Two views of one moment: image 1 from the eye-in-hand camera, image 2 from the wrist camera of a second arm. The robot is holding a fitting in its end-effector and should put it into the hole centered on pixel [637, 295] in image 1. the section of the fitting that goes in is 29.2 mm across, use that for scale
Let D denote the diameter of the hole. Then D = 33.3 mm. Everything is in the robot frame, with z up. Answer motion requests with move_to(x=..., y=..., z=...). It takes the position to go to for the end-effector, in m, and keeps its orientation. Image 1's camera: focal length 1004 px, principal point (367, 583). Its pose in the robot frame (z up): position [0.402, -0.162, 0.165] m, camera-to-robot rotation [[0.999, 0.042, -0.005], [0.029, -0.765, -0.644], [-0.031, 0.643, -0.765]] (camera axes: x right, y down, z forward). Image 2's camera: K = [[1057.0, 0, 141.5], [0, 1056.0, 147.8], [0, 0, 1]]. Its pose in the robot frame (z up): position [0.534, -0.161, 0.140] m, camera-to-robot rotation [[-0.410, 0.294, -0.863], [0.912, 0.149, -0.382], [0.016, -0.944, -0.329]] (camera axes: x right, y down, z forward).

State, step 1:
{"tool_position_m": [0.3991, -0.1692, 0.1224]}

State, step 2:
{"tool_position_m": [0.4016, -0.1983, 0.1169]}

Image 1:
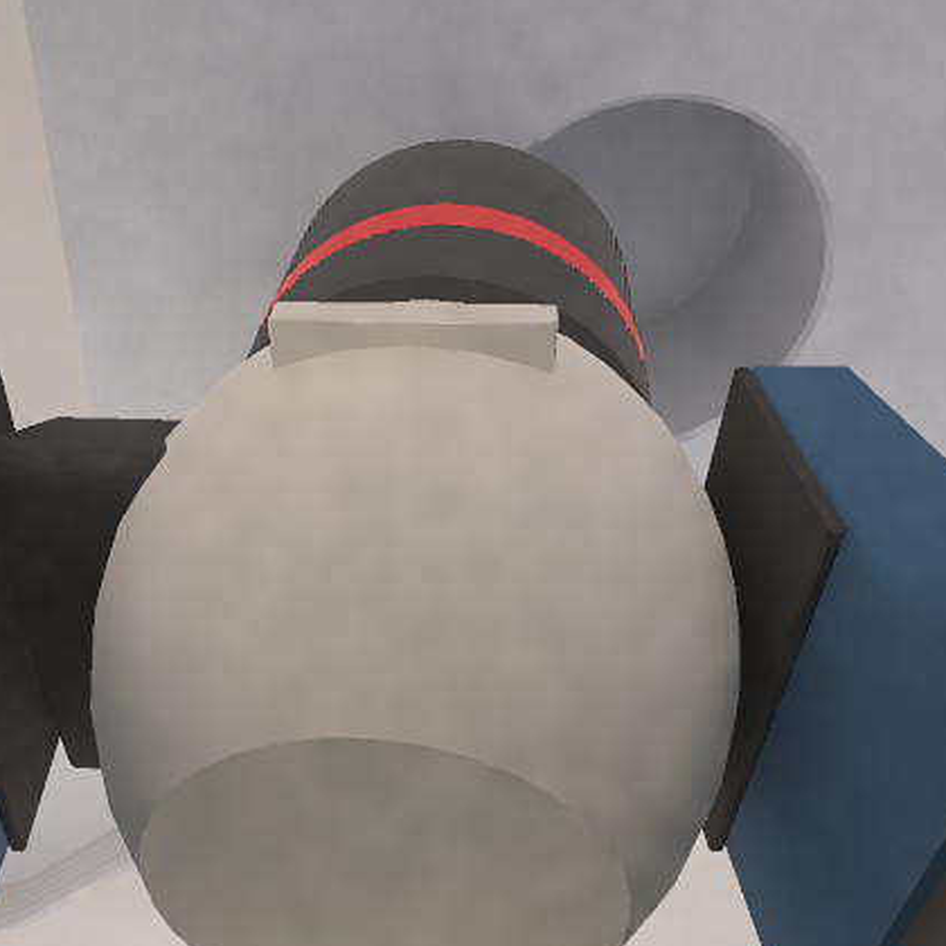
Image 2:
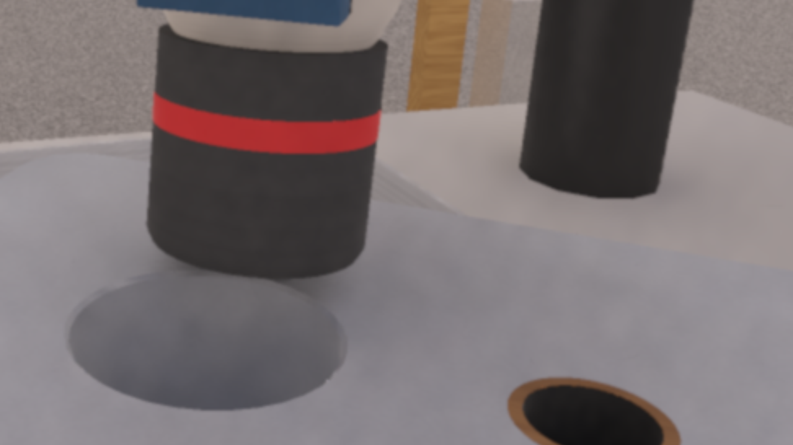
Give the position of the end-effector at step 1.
[0.3991, -0.1692, 0.1224]
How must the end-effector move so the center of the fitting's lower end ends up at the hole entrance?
move_to(x=0.4185, y=-0.1987, z=0.1115)
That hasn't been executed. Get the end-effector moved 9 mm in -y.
move_to(x=0.4016, y=-0.2073, z=0.1169)
